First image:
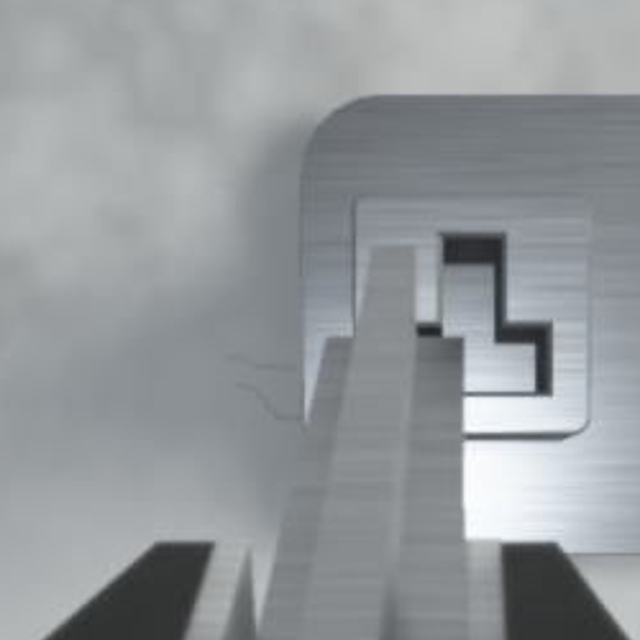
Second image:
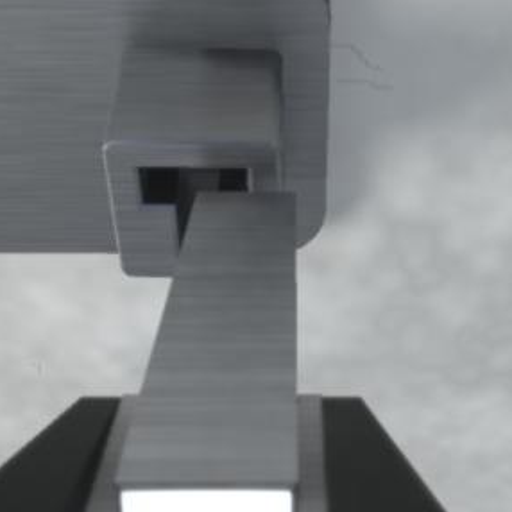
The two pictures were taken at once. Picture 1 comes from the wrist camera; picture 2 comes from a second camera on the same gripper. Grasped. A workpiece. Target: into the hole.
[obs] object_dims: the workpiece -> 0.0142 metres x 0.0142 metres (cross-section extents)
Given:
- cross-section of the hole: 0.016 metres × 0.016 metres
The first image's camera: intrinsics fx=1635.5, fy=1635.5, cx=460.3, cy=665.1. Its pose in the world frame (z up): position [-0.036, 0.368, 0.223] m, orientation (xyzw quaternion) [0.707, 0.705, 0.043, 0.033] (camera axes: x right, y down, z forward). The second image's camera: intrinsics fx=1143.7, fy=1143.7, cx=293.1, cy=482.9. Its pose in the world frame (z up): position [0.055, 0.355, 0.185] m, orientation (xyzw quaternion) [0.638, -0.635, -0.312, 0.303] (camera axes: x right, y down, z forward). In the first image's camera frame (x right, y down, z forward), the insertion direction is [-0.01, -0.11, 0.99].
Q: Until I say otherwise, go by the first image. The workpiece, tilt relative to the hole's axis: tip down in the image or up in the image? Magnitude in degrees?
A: up, 23°
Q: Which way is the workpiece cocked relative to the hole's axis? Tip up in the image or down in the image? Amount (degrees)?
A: up, 23°
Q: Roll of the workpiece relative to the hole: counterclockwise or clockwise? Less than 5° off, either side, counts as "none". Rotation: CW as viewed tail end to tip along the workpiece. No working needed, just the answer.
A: none
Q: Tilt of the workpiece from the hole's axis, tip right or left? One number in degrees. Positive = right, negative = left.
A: +1
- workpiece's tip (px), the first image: [395, 313]
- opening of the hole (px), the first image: [472, 314]
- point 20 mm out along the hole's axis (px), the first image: [476, 291]
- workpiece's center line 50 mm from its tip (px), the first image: [371, 508]
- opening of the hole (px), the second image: [196, 215]
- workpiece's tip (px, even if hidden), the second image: [247, 239]
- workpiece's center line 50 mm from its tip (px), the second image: [231, 375]
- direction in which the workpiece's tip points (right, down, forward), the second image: [0.00, -0.48, 0.88]
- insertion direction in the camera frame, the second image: [0.01, -0.78, 0.62]
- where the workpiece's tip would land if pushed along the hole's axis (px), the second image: [249, 212]
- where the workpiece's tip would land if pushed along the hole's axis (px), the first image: [396, 320]
